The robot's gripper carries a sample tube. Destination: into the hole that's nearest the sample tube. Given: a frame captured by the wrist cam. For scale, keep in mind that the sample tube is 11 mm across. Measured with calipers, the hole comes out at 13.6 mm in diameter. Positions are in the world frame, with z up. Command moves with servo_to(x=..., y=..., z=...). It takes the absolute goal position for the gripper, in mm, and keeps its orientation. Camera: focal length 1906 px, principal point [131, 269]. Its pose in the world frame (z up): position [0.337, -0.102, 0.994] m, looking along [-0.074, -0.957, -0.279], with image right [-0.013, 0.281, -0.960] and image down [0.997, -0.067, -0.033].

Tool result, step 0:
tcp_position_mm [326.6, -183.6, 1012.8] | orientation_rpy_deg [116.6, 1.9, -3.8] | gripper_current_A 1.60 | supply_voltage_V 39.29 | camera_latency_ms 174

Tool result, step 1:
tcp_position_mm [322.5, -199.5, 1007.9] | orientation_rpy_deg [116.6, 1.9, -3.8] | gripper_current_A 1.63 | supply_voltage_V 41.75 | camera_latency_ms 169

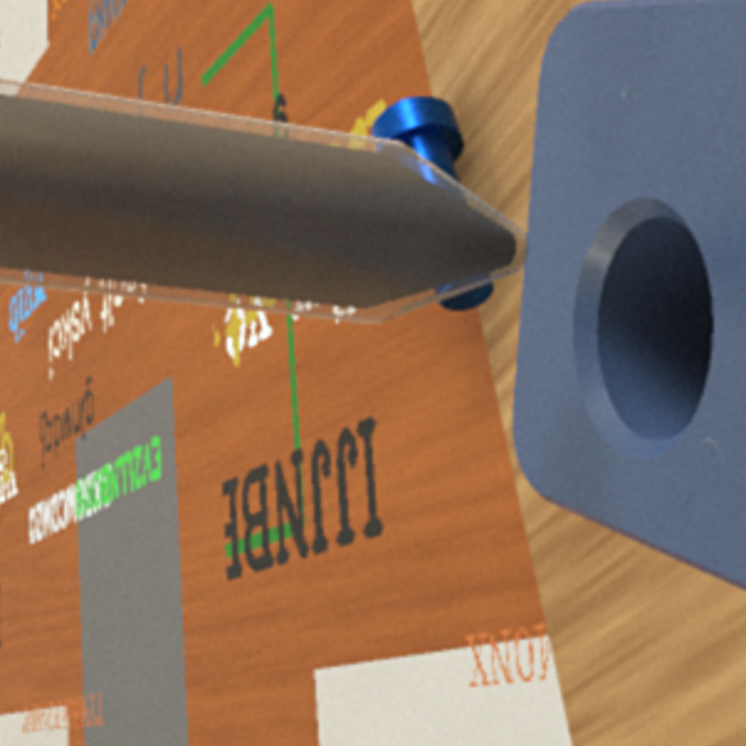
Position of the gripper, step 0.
[326.6, -183.6, 1012.8]

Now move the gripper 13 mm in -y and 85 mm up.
servo_to(x=322.5, y=-212.5, z=1092.9)
